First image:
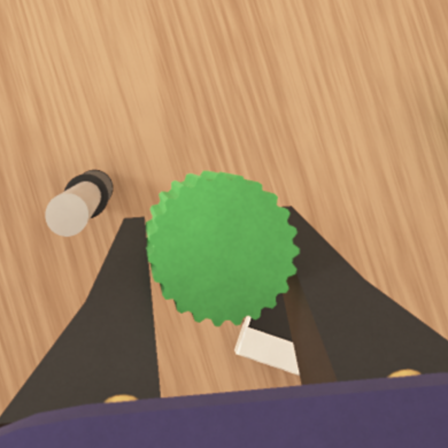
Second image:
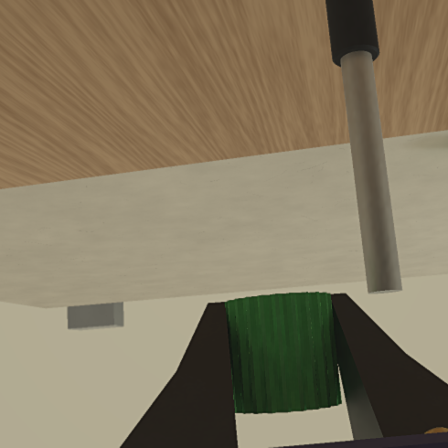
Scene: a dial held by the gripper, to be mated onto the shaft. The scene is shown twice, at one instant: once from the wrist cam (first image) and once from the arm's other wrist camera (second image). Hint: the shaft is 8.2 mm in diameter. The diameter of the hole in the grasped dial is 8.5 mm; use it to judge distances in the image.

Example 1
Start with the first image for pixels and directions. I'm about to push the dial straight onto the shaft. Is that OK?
Not yet. Shift the dial 27.1 mm to the left and 3.8 mm toward the top of the picture. Then push it straight on.
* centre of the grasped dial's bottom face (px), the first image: [208, 233]
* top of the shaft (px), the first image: [66, 214]
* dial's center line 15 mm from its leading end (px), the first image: [217, 243]
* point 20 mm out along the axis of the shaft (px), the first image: [56, 224]
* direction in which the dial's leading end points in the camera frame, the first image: [-0.06, 0.05, 1.00]
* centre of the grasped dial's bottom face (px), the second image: [277, 298]
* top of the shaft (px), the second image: [385, 291]
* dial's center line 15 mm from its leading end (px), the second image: [283, 365]
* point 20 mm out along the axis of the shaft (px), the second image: [395, 377]
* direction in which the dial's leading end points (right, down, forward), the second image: [-0.08, -0.97, 0.22]
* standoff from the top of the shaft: 0.1 mm
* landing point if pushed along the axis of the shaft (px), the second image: [277, 297]
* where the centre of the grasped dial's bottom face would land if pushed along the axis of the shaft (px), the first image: [207, 233]
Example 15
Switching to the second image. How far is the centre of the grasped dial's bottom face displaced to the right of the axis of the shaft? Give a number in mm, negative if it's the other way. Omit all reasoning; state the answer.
-25.2
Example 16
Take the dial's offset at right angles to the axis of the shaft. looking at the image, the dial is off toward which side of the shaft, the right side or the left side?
the left side
